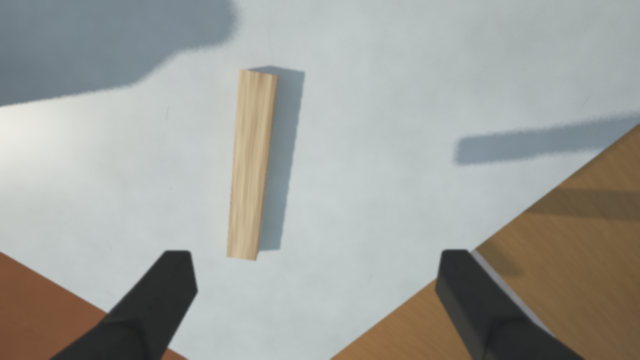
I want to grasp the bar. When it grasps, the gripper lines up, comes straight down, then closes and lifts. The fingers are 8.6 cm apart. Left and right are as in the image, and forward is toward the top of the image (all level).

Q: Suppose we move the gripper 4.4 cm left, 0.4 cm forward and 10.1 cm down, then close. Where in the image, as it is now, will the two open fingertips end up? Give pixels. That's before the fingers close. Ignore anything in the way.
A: [191, 171] and [316, 171]

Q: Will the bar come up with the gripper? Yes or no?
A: Yes
